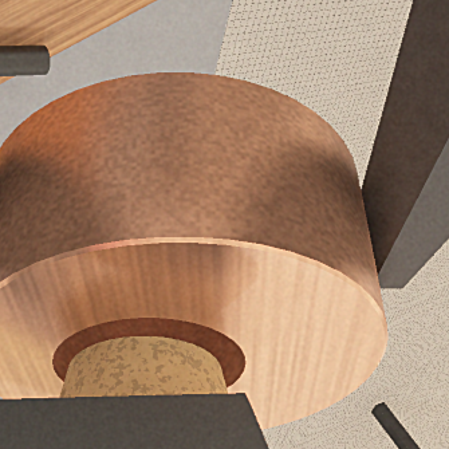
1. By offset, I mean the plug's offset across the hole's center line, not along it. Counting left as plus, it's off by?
0.6 mm

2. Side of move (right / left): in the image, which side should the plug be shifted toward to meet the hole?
Right

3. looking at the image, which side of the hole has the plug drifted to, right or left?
left

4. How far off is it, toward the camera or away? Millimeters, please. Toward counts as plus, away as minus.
-1.9 mm

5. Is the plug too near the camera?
No

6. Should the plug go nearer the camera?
Yes
